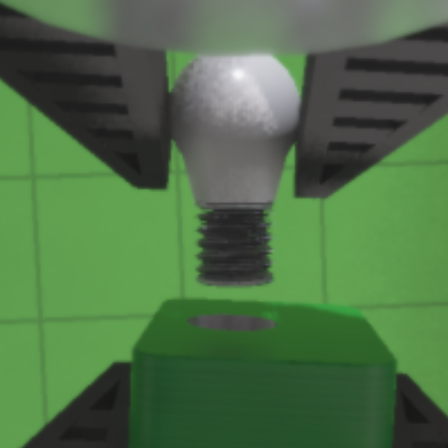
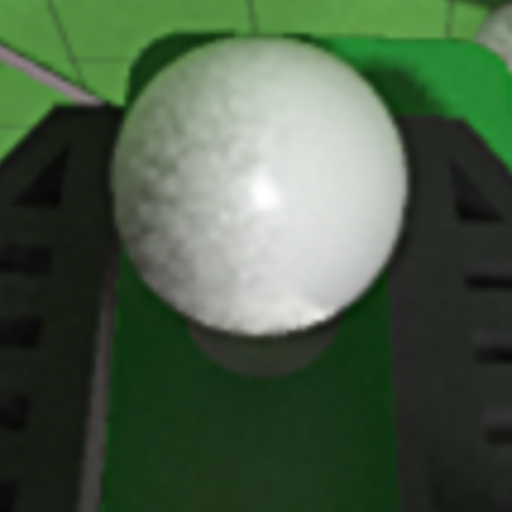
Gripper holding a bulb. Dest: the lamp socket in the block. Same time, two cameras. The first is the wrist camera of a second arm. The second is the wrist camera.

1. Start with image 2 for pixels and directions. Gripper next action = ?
Swing the bulb's rear end 3° to the right, pivoting on its leading end. Move the bulb 1.3 mm toward the bottom of the picture. Then guide it straight in.
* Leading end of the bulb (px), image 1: (234, 281)
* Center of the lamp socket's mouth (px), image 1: (231, 322)
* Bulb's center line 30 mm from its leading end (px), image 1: (234, 75)
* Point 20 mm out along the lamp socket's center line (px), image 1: (237, 186)
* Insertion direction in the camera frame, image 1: [-0.05, 0.99, 0.11]
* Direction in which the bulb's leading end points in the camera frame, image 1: [0.00, 0.99, 0.12]
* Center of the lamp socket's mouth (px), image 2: (263, 292)
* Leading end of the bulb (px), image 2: (266, 261)
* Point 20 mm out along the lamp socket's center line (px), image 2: (269, 235)
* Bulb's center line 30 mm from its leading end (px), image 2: (256, 161)
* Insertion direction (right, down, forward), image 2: [-0.02, 0.40, 0.92]
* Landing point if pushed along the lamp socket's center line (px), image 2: (265, 276)
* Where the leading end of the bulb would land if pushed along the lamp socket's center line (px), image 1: (233, 320)
